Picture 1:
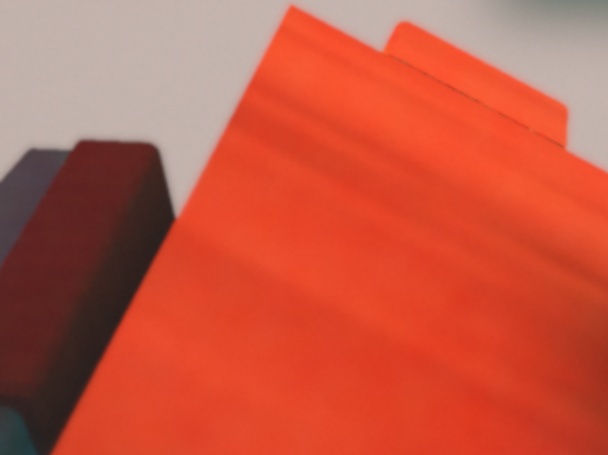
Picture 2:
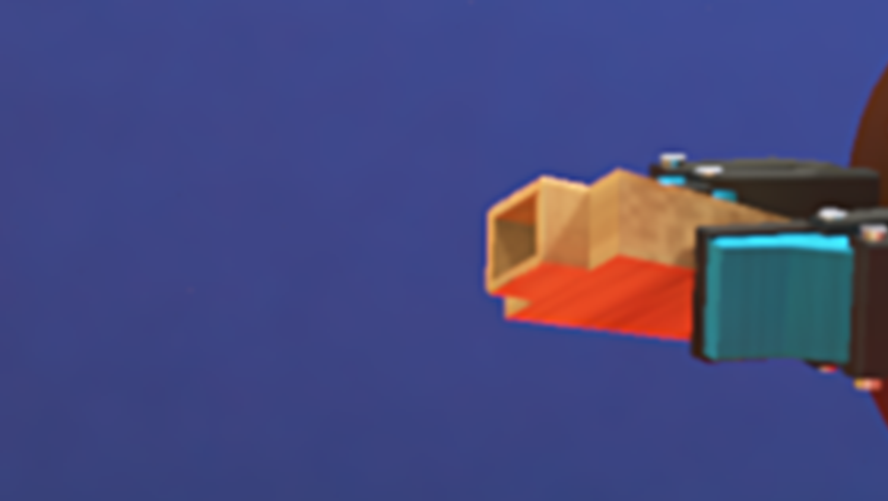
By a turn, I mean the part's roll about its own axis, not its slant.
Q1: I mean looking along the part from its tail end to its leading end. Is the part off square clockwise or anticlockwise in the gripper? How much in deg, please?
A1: clockwise, 28°
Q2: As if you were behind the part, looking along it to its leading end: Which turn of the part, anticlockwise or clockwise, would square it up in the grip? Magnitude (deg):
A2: anticlockwise, 28°
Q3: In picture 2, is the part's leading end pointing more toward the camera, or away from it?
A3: toward
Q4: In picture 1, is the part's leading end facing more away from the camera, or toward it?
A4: away
